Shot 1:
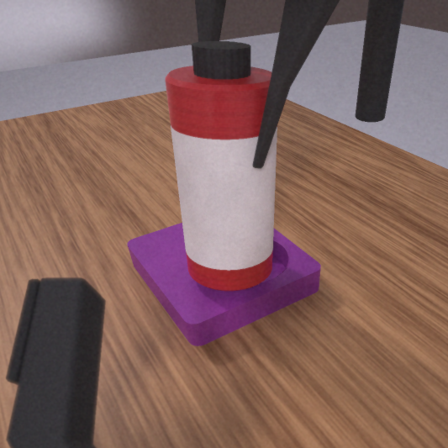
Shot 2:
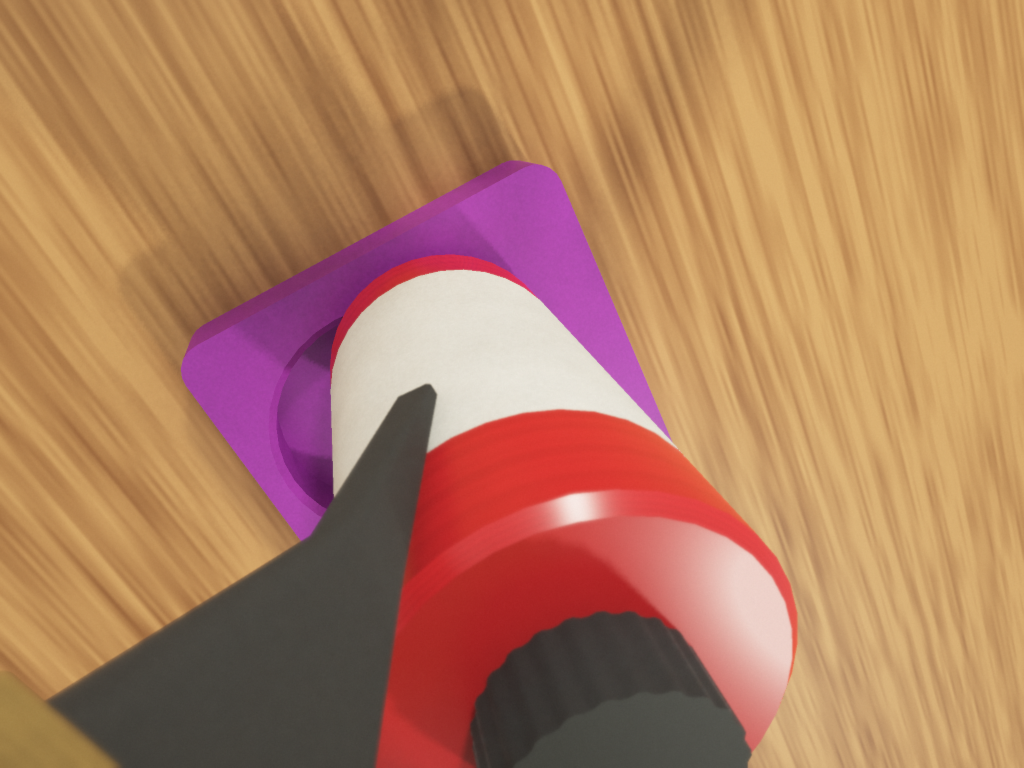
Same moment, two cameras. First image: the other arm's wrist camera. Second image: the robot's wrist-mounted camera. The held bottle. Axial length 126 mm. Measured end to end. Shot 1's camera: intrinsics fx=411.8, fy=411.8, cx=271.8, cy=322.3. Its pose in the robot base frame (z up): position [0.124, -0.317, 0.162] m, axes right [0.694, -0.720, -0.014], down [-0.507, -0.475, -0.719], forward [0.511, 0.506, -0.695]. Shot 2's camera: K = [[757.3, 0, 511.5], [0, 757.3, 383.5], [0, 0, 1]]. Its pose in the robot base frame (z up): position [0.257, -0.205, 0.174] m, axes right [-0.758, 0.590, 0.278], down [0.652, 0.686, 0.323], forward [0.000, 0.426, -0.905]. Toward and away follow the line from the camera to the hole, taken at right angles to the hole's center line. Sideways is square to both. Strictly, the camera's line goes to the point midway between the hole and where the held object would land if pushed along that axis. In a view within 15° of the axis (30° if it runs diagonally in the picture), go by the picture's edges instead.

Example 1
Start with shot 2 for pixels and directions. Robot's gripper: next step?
Swing the held bottle's rear end 4.0° to the right, pivoting on its leading end. Move the held bottle 17.6 mm to the left and 10.6 mm away from the viewer. Then slide it straight in.
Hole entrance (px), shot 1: (246, 256)
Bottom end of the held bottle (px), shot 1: (230, 268)
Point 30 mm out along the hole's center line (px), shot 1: (243, 218)
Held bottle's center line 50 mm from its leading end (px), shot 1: (227, 197)
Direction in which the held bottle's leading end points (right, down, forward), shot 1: [-0.03, 0.76, 0.65]
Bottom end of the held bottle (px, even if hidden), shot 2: (445, 363)
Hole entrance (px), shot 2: (398, 424)
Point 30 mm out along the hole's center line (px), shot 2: (417, 474)
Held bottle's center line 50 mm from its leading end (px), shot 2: (483, 454)
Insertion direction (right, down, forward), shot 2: [-0.28, -0.32, 0.90]
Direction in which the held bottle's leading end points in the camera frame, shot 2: [-0.23, -0.38, 0.90]
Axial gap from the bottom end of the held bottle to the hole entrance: 3.1 mm
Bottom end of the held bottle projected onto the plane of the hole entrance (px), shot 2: (442, 359)
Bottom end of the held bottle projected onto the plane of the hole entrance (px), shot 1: (231, 271)
